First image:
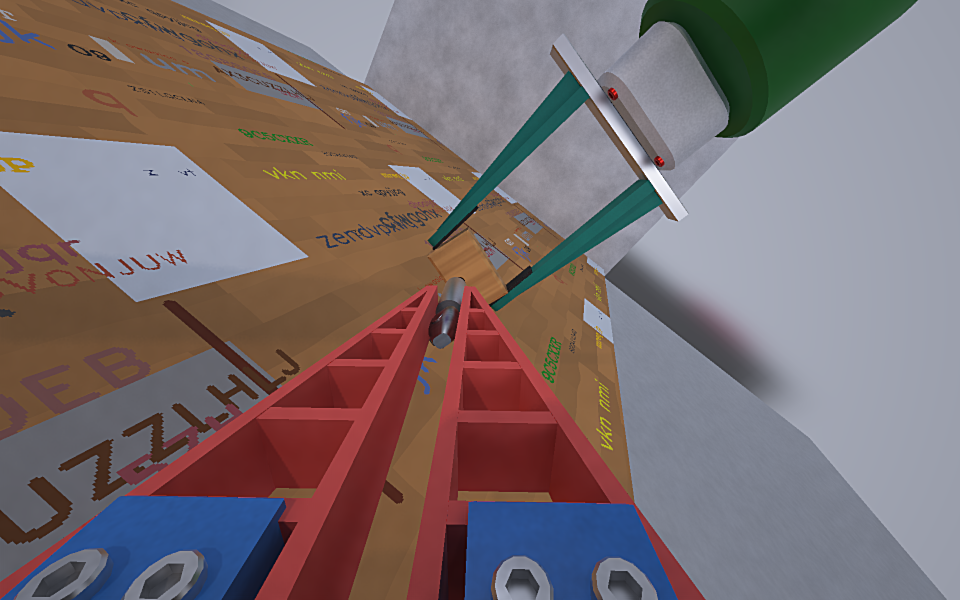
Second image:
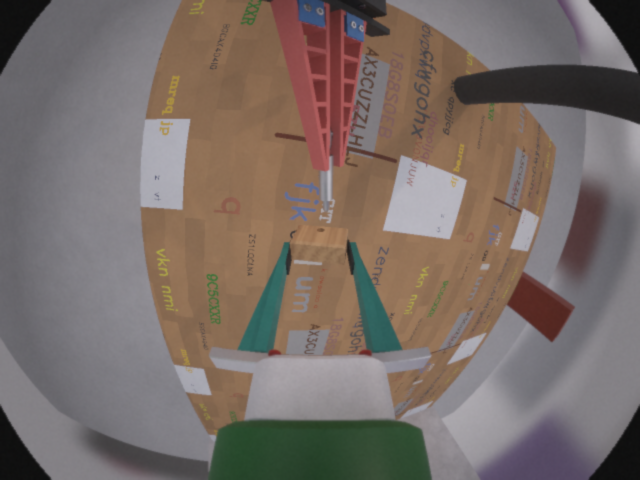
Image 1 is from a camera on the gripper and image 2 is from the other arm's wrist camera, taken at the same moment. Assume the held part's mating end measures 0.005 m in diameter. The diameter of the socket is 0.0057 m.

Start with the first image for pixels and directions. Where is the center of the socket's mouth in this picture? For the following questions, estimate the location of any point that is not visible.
(459, 282)

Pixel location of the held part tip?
(457, 281)

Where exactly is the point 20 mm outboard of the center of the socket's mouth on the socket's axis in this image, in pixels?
(456, 294)

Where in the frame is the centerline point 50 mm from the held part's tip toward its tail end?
(445, 325)

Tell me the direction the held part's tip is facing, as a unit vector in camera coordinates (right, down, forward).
[0.00, -0.33, 0.94]

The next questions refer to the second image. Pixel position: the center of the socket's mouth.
(320, 230)

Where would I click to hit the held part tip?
(326, 211)

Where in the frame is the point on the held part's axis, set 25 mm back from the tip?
(325, 176)

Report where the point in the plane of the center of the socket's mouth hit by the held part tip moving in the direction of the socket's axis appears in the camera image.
(326, 232)

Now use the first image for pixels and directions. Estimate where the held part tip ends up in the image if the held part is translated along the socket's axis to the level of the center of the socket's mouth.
(459, 271)

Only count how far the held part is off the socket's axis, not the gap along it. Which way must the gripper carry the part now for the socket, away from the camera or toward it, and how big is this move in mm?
Away from the camera, 5.4 mm.

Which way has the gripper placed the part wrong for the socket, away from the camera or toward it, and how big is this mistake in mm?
Toward the camera, 5.4 mm.

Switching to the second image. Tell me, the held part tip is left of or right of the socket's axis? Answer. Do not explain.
right

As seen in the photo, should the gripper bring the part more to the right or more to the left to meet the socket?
It should bring it more to the left.
